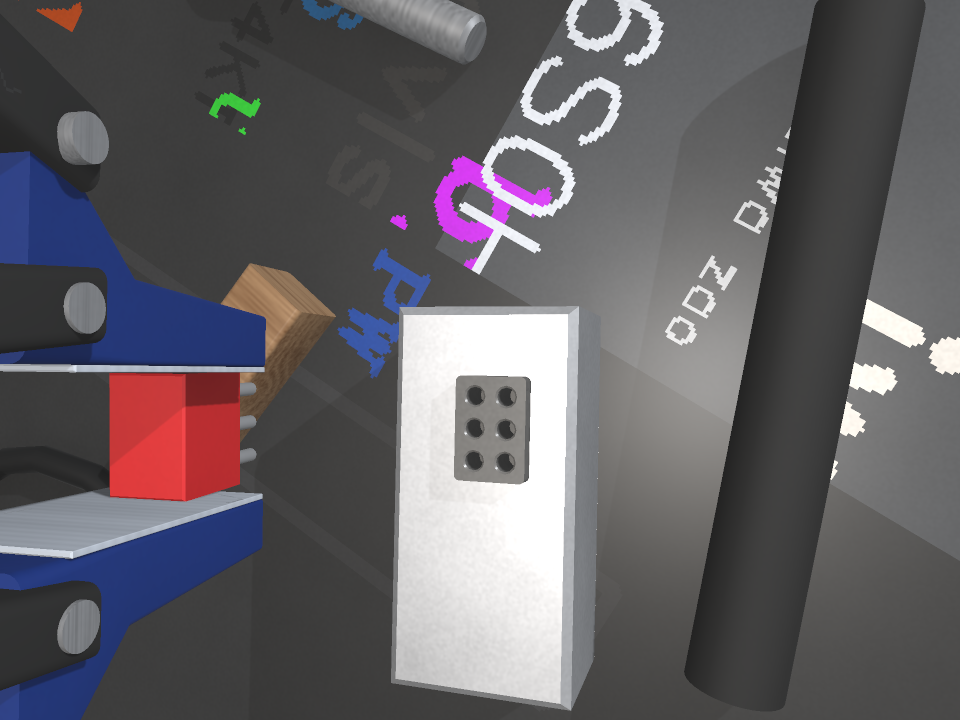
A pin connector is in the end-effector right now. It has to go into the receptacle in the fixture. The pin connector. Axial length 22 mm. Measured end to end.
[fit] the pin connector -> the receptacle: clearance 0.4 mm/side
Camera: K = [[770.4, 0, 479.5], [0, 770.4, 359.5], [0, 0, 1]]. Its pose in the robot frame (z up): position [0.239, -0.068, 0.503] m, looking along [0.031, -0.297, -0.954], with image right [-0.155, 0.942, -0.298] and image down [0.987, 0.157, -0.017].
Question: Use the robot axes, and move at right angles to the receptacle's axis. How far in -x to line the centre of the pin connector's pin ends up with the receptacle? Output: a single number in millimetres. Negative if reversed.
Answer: 5

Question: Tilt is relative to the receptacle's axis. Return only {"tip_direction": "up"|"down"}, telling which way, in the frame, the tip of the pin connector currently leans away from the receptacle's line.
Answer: {"tip_direction": "up"}

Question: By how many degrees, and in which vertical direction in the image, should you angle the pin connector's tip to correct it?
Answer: 2° down

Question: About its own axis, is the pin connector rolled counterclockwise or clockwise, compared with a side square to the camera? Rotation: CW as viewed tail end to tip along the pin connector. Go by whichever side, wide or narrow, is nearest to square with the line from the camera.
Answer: clockwise

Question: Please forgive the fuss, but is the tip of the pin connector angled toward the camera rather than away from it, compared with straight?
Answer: No

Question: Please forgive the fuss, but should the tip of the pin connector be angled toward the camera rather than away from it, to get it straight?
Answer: Yes

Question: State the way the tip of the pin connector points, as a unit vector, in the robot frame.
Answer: [-0.02, -0.08, -1.00]

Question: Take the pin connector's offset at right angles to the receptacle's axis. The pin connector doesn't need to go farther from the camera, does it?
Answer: No, it doesn't.

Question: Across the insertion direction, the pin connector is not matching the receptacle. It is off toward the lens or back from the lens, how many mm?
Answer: Back from the lens, 37 mm.

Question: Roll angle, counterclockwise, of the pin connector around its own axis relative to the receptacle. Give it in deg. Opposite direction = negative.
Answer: 1

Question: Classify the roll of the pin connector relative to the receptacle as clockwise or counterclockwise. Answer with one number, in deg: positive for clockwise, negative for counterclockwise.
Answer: -1

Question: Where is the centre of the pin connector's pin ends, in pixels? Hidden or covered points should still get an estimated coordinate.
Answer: (235, 421)

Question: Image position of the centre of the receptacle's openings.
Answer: (489, 429)

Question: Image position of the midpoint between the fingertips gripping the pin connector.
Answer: (189, 430)

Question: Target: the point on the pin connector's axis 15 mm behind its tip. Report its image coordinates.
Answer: (176, 431)

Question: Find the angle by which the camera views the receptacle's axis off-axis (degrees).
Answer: 17°

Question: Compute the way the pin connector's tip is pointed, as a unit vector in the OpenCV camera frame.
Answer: [0.23, -0.02, 0.97]

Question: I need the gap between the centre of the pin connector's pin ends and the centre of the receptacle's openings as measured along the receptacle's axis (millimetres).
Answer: 12 mm

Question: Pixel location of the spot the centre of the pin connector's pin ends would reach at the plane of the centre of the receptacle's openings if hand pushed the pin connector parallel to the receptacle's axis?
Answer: (277, 417)
